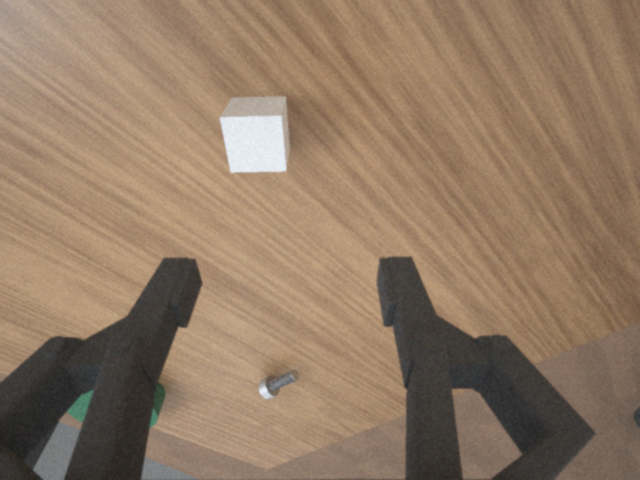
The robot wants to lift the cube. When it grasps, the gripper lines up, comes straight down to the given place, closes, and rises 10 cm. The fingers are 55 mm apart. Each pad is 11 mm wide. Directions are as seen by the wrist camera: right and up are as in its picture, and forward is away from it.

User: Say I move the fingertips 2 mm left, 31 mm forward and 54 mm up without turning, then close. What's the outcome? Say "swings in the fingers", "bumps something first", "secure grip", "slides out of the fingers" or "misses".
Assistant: secure grip
